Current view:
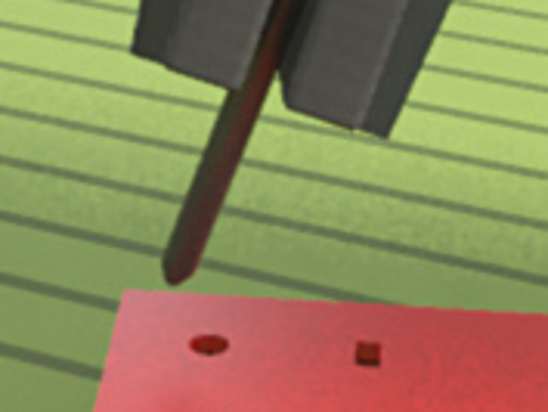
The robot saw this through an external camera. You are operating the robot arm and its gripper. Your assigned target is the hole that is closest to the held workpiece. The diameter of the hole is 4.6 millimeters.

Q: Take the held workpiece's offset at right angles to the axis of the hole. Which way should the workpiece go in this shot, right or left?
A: It should go right.

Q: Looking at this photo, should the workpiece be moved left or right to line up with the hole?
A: It should be moved right.

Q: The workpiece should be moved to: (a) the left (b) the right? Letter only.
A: b

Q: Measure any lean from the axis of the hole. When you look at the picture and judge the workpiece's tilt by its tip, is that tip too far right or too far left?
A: The tip is too far left.

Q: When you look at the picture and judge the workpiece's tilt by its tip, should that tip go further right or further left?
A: The tip should go further right.

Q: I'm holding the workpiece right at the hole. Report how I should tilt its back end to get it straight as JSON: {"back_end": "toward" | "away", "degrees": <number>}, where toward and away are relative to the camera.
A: {"back_end": "away", "degrees": 12.1}

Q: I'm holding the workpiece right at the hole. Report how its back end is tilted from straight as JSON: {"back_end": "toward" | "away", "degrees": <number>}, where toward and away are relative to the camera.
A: {"back_end": "toward", "degrees": 12.1}

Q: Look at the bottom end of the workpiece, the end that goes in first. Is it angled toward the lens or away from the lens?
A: away

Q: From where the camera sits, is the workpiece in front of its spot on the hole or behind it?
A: behind
